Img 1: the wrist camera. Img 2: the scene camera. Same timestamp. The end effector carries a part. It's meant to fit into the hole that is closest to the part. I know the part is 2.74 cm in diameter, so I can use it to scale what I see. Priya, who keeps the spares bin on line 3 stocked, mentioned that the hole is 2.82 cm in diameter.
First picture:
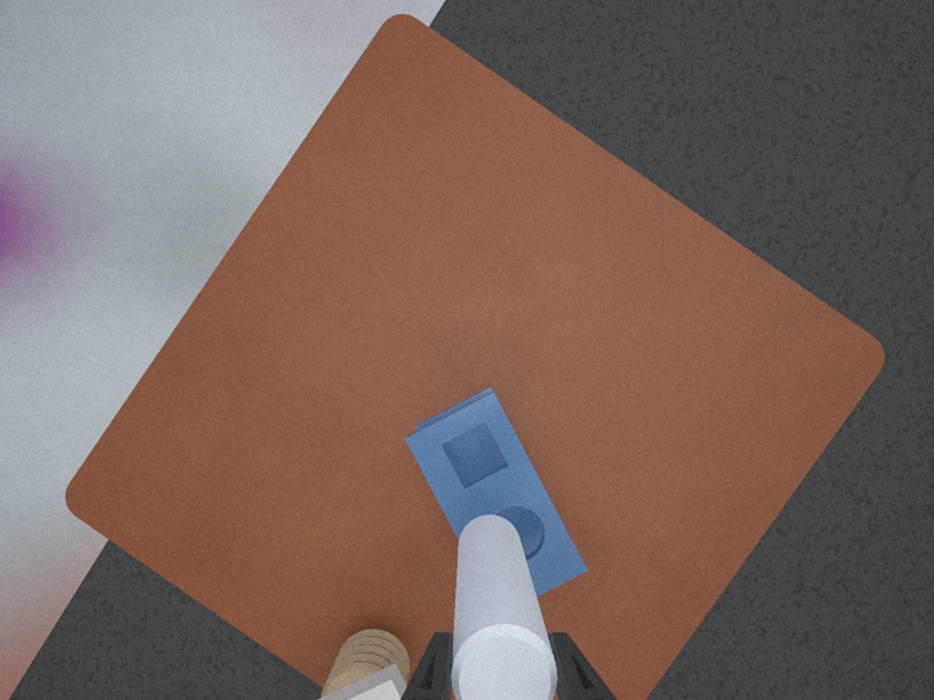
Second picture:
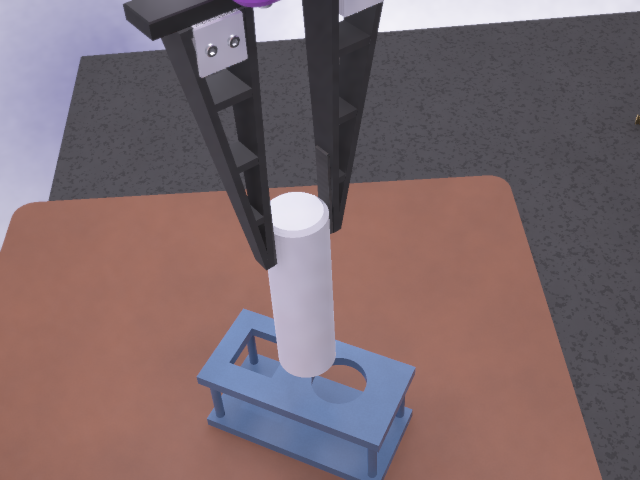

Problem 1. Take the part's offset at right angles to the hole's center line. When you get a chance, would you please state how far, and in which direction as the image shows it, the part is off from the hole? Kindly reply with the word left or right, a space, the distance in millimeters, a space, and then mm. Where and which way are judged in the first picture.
left 13 mm
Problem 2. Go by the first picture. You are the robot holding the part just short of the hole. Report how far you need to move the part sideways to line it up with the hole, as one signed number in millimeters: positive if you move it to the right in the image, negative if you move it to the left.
+13 mm
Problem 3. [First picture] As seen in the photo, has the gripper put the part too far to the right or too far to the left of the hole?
It has put it too far to the left.
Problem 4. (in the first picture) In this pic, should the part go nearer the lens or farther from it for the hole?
Farther
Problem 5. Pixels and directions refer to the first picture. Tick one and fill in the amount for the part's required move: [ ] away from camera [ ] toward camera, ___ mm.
Away from camera, 7 mm
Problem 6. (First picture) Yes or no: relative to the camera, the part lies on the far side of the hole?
No
